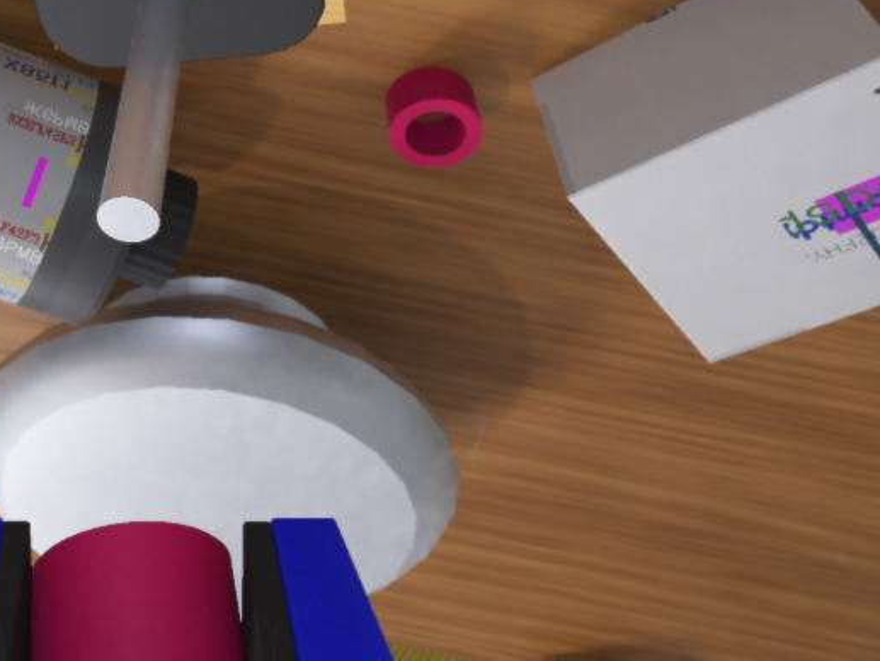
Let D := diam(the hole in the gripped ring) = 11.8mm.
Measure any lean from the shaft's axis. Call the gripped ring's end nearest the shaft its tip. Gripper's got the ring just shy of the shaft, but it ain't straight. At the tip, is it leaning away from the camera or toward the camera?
Toward
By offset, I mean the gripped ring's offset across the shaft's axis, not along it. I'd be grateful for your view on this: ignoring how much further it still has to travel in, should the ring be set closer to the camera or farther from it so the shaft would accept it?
farther
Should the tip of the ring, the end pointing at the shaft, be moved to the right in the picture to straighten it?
Yes
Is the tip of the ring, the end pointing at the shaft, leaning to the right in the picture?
No
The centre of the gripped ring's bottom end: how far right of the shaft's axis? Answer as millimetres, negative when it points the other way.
+5.4
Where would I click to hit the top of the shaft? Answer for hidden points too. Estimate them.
(128, 219)
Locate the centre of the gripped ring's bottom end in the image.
(130, 567)
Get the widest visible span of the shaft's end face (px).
63
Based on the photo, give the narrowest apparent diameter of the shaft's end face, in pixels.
44
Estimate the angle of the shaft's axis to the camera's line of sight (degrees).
46.5
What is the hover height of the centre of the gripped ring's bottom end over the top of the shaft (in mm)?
41.8
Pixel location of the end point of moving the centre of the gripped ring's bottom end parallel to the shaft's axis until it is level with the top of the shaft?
(172, 222)
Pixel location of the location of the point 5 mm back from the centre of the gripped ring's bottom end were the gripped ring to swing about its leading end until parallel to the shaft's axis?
(123, 627)
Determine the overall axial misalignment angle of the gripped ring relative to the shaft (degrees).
12.5
